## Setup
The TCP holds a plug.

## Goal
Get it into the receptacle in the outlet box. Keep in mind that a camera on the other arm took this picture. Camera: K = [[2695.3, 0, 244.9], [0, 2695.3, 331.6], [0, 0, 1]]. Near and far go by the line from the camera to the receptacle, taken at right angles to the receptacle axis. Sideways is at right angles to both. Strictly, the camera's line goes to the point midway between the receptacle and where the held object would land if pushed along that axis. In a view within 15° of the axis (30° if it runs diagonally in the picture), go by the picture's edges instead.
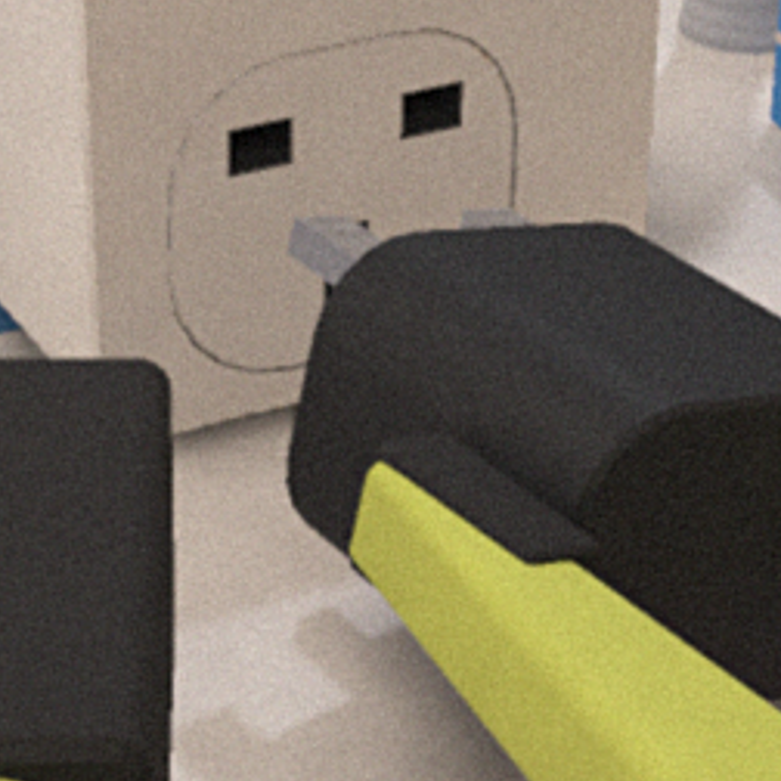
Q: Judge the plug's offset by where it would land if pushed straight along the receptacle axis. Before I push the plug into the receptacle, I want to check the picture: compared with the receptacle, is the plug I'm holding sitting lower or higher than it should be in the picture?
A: lower
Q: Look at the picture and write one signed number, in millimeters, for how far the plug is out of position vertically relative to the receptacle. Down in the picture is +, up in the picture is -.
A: +6.7 mm
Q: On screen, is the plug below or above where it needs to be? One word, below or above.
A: below
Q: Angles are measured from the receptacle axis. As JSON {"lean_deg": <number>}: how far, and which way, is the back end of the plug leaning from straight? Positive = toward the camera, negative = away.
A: {"lean_deg": -5}
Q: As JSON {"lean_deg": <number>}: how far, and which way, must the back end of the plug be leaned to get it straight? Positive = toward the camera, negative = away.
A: {"lean_deg": 5}
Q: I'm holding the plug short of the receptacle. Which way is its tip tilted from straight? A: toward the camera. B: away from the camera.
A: A
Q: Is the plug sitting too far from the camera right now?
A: No
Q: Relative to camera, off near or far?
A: Near
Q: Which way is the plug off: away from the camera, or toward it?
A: toward
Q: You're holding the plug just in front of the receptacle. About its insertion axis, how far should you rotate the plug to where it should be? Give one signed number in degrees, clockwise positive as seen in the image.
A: -13°
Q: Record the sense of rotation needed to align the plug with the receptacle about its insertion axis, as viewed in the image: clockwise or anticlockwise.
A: anticlockwise
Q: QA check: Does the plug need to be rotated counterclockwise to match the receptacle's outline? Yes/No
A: Yes
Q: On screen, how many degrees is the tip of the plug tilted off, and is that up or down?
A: 4°, down
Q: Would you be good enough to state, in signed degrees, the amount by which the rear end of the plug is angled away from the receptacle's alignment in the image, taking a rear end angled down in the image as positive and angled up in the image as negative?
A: -4°
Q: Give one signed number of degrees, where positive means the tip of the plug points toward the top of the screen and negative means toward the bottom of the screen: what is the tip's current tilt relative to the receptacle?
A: -4
